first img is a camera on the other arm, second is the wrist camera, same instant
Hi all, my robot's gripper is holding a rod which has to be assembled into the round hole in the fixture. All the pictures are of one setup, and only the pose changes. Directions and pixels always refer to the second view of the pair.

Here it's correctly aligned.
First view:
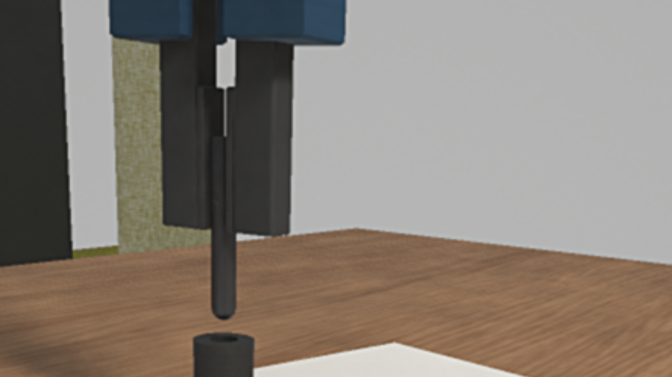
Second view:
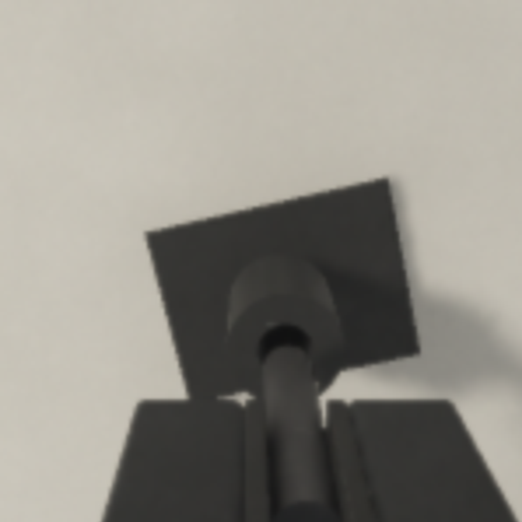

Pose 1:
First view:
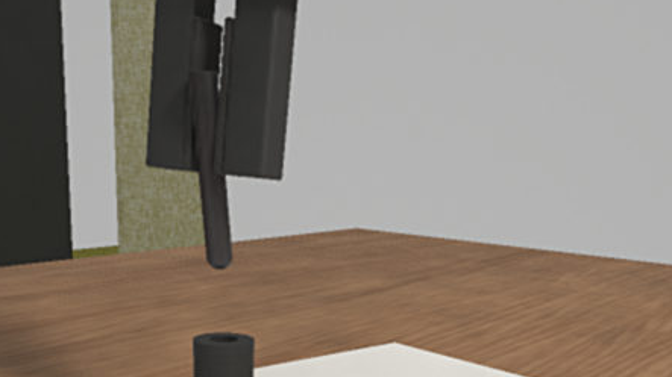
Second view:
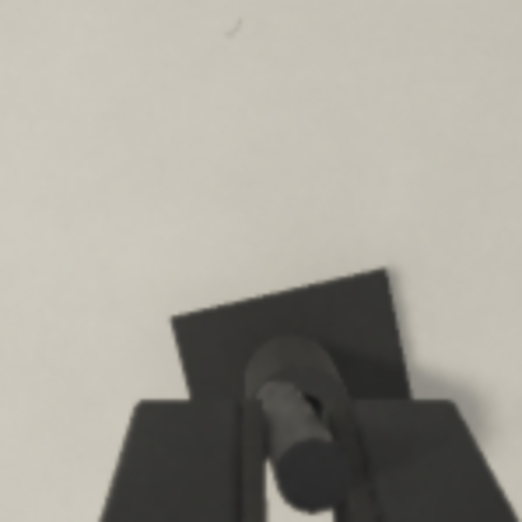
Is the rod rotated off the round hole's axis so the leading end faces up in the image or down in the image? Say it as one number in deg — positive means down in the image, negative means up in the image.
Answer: 7
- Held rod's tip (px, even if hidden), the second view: (277, 402)
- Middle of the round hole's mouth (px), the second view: (300, 417)

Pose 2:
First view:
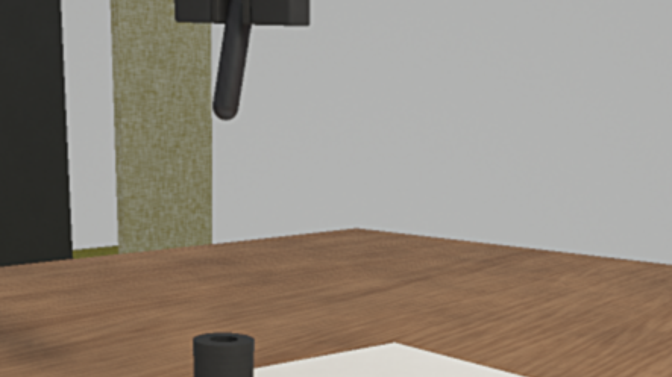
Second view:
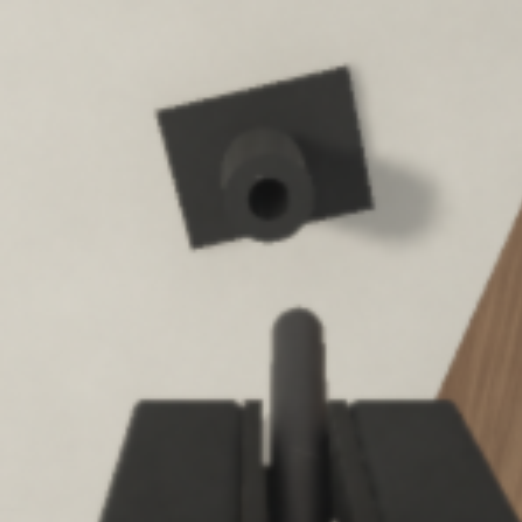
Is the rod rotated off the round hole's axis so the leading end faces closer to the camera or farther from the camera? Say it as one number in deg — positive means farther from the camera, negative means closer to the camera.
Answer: -9
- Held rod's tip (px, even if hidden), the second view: (297, 320)
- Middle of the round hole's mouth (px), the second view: (269, 199)

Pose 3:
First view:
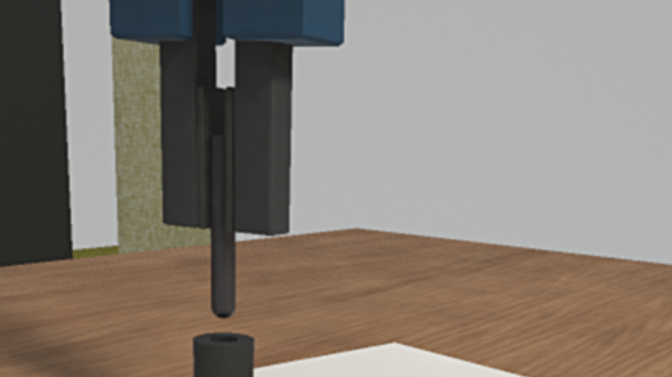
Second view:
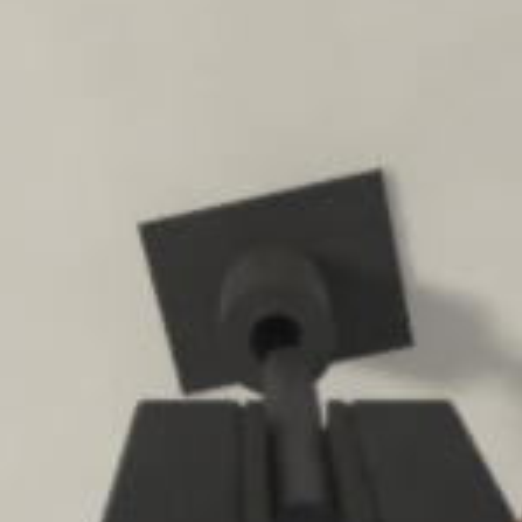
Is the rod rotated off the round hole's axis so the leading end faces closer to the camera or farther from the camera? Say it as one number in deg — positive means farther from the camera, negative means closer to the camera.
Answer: 0
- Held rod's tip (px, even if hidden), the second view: (287, 363)
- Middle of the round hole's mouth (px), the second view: (277, 341)
